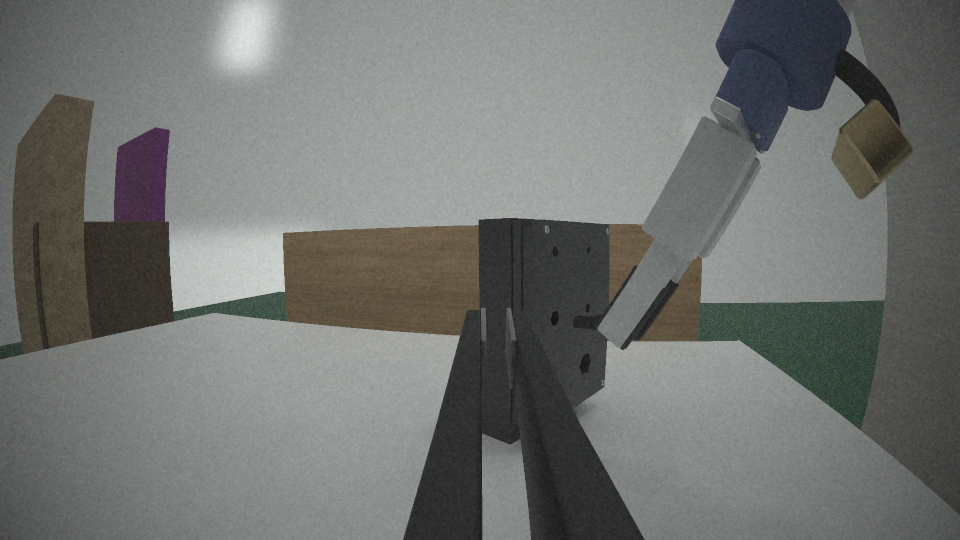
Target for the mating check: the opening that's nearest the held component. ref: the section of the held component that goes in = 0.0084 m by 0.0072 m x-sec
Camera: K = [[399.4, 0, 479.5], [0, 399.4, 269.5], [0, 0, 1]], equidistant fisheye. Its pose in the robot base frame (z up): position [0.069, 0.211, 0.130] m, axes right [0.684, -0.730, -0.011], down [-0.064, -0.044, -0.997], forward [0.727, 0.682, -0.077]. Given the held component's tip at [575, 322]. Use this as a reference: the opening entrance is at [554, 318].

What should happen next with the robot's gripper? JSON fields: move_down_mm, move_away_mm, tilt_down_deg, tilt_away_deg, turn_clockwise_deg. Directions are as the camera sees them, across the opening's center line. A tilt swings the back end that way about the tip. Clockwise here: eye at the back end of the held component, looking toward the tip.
{"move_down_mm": -0.6, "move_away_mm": -4.1, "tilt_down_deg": 3, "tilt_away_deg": -1, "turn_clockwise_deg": -22}

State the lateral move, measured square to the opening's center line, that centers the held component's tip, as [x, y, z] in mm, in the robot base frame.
[-3.8, 0.0, 1.5]

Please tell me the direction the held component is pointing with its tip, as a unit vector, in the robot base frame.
[-0.02, 1.00, -0.05]

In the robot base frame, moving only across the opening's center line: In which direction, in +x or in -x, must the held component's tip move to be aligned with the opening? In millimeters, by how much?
4 mm -x

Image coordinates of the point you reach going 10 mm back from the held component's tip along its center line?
[591, 323]

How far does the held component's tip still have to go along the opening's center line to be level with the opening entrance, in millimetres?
12 mm

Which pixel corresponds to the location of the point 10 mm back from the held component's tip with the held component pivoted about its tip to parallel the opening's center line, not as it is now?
[590, 324]

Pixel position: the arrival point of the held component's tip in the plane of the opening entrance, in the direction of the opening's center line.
[558, 319]

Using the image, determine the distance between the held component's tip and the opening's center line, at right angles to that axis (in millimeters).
4
